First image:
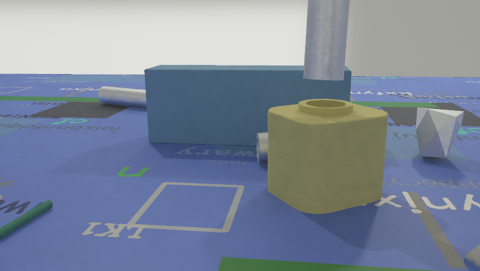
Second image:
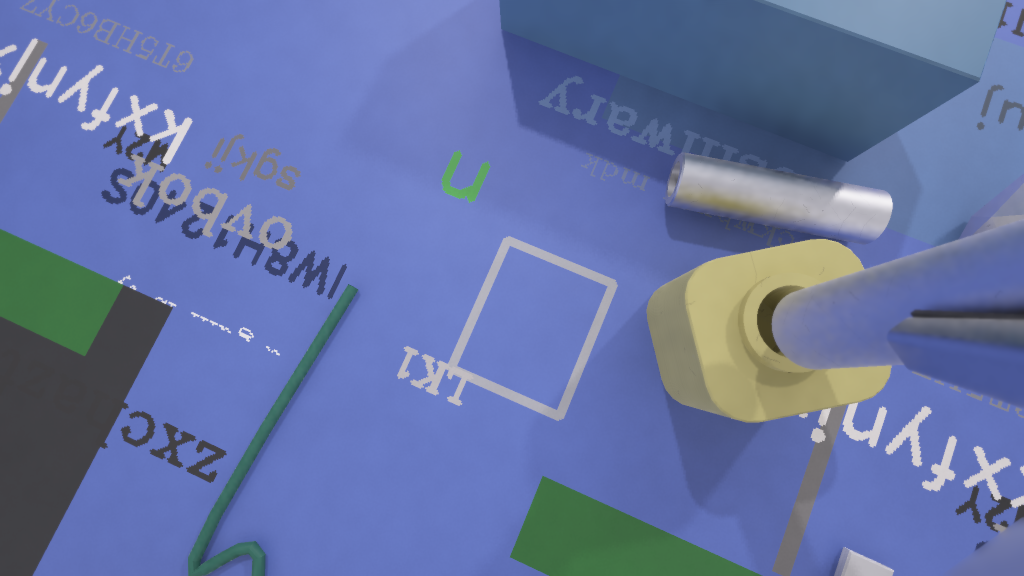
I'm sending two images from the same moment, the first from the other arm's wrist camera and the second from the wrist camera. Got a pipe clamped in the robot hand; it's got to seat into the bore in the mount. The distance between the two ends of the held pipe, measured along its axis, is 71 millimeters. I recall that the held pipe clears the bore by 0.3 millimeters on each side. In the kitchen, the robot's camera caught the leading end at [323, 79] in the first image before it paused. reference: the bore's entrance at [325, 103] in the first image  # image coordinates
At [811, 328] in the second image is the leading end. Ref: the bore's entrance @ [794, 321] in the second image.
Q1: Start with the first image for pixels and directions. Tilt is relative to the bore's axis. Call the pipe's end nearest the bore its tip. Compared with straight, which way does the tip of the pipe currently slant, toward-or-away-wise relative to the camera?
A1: Toward the camera

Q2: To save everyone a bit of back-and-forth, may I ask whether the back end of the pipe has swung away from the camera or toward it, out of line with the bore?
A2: Away

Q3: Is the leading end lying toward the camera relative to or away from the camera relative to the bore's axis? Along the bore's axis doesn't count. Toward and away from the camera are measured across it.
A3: Toward

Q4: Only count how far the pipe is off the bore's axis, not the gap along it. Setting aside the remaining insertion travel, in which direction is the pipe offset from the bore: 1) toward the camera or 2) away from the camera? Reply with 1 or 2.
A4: 1

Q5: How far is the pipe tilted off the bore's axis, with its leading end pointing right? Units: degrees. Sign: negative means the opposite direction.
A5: -1.7

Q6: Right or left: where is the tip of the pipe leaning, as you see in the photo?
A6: left
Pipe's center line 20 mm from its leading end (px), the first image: [326, 37]
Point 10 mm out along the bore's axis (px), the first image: [326, 83]
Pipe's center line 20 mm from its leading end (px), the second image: [874, 317]
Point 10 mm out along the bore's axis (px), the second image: [816, 318]
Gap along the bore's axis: 1.29 cm
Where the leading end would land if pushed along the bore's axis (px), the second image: [783, 331]
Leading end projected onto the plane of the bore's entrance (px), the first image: [322, 104]

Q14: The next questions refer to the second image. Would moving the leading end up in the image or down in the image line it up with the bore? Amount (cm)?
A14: 0.23 cm up

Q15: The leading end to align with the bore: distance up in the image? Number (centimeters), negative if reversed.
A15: 0.23
